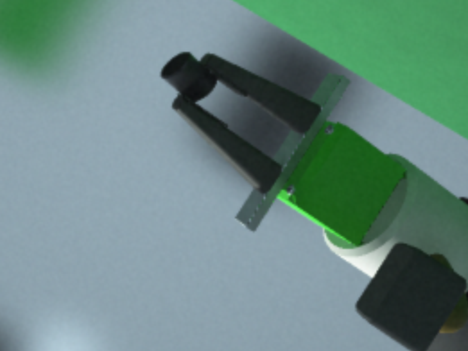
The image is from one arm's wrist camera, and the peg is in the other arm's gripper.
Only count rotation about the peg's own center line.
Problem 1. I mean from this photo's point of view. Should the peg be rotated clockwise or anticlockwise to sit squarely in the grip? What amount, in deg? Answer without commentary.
Anticlockwise, 22°
